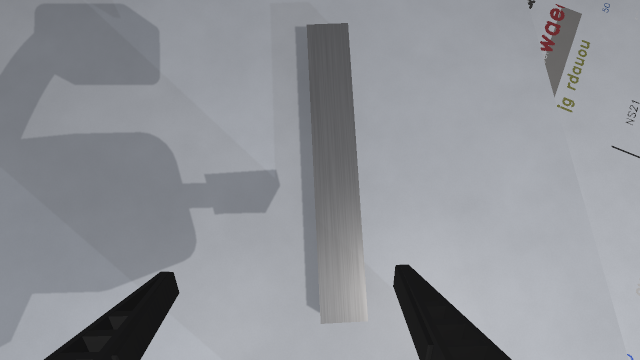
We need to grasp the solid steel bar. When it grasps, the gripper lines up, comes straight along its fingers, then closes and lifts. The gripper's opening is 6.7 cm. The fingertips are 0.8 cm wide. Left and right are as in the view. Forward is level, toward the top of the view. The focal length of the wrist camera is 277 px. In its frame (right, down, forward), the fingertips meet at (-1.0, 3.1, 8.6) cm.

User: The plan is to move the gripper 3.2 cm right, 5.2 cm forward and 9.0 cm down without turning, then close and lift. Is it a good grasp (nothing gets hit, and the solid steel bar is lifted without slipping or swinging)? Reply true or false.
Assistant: true

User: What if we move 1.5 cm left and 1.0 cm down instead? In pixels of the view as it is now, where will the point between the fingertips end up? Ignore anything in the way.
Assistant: (246, 272)

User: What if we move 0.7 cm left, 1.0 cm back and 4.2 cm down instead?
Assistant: (280, 281)

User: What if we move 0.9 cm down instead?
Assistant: (289, 272)

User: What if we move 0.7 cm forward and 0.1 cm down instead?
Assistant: (286, 255)

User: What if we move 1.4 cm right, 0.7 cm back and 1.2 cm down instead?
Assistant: (328, 292)

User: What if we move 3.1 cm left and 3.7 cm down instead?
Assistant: (225, 259)

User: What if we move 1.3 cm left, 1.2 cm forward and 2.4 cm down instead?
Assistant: (259, 235)

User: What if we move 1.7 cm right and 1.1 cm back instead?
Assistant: (340, 314)
